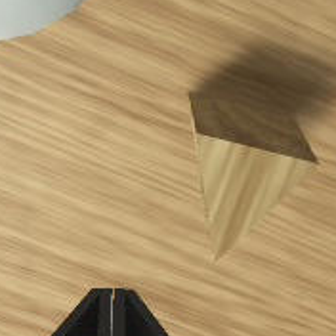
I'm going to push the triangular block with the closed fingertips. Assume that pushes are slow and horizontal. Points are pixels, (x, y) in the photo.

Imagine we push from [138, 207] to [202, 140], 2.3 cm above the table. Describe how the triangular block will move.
It slides, and turns clockwise by about 25° (seen from above).
